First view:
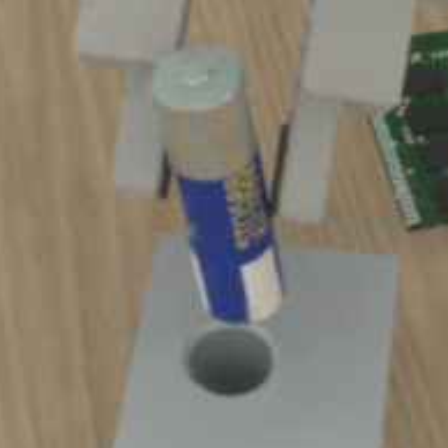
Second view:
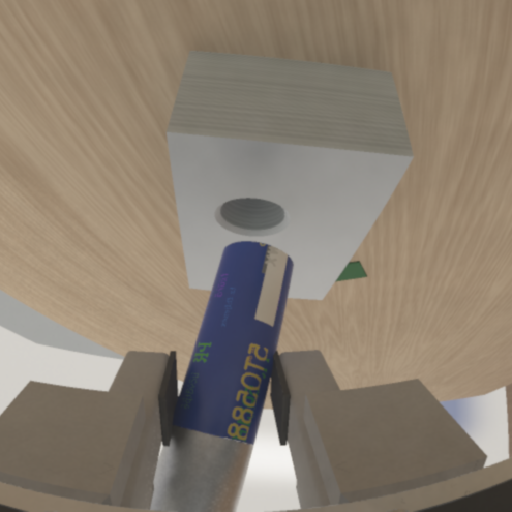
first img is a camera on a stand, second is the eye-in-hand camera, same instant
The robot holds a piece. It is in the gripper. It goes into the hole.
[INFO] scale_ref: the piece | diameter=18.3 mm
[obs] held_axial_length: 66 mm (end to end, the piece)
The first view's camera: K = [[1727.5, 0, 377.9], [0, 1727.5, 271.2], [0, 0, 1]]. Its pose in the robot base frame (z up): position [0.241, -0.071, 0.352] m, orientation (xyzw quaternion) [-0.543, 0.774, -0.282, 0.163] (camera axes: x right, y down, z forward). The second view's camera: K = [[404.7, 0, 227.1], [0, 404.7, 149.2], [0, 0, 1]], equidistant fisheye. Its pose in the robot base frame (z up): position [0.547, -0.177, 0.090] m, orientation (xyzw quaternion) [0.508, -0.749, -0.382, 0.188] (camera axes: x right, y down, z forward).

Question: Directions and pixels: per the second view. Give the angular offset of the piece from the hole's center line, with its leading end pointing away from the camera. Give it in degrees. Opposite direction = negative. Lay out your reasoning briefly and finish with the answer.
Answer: If it were straight, the piece would be seen about 65° from end-on
It's seen about 63° from end-on
Its tail end leans 65 - 63 = 2° towards the camera, so its leading end points away from the camera
Final answer: 2
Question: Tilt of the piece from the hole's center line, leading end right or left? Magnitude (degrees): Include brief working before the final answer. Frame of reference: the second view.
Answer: Leading end at (258, 259)
50 mm back along its center line: (206, 455)
If it were straight, that would be at (239, 460)
The difference has a component of 33.3 px left
At about 4.78 px/mm, that's 33.3 / 4.78 = 7.0 mm
Its tail end leans asin(7.0 / 50) = 8° that way, so its leading end points right
Final answer: Right, 8 degrees
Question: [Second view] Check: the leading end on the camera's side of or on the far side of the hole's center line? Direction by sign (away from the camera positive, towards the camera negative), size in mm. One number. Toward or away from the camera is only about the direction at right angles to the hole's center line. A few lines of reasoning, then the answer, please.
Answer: The second view: leading end at (258, 259), hole at (252, 218)
The first view: leading end at (244, 293), hole at (231, 357)
Let g be the gap along the axis, d the offset away from the second view's camera, and s the offset to the right in the second view
s ≈ 2.5 mm
In the second view it looks 10.2 mm out along the axis: 0.86 g + 0.51 d - 0.01 s = 10.2
In the first view it looks 13.9 mm out along the axis: 0.57 g - 0.81 d - 0.09 s = 13.9
Solving: g = 15.7 mm, d = -6.4 mm
Final answer: -6.4
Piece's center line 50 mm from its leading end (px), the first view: (208, 131)
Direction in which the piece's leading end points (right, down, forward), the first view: [0.08, 0.66, 0.75]
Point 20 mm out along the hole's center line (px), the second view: (246, 283)
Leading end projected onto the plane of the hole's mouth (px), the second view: (262, 207)
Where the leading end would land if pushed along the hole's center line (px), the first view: (244, 335)
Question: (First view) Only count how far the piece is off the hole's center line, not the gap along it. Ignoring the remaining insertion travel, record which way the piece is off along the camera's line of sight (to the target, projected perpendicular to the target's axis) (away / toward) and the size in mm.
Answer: Away, 6.1 mm
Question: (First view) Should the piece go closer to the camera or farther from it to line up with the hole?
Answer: Closer
